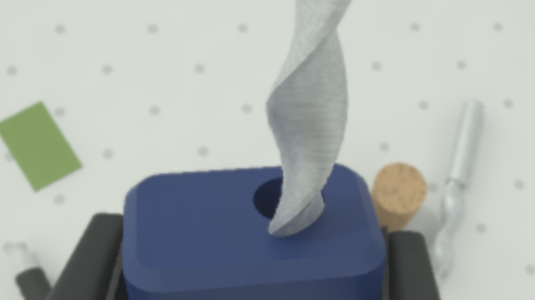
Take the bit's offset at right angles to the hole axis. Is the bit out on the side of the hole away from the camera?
No
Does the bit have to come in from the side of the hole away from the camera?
No
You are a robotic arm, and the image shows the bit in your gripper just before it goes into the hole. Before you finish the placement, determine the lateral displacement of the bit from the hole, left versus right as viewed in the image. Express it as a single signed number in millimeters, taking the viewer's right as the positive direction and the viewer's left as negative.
+1.0 mm
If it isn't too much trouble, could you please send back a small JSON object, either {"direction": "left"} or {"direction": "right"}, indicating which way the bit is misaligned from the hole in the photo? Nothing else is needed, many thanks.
{"direction": "right"}
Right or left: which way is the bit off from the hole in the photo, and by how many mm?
Right, 1.0 mm
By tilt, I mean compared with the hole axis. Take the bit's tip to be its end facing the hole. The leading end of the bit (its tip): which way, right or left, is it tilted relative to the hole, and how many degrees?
Left, 3.5°
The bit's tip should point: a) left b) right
b
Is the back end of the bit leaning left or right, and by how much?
Right, 3.5°
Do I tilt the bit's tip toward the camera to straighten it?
Yes.
